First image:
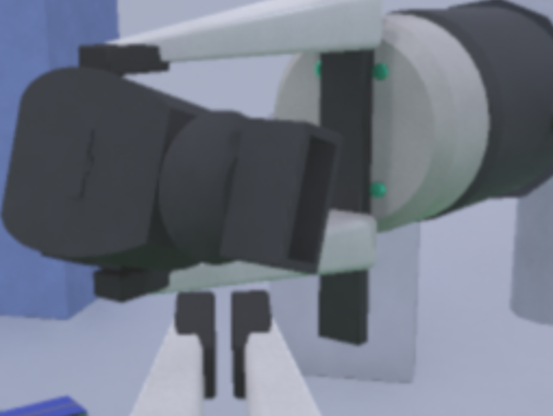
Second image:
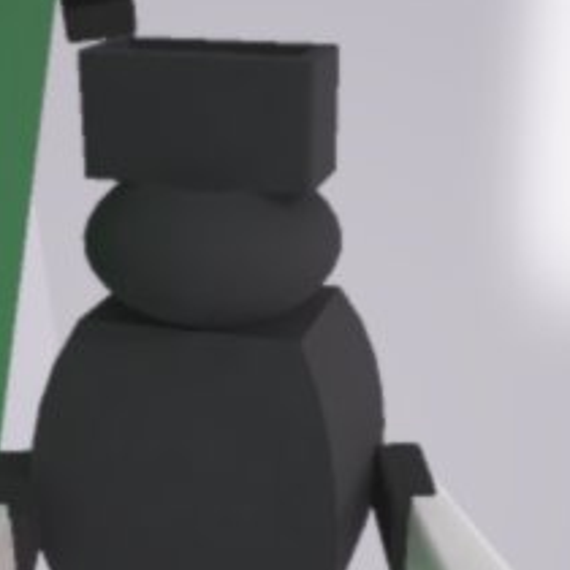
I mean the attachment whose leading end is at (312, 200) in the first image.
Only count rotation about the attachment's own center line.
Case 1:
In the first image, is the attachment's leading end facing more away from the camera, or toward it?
Toward

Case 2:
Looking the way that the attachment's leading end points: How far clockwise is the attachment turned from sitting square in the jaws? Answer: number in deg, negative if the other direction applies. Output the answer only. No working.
-18
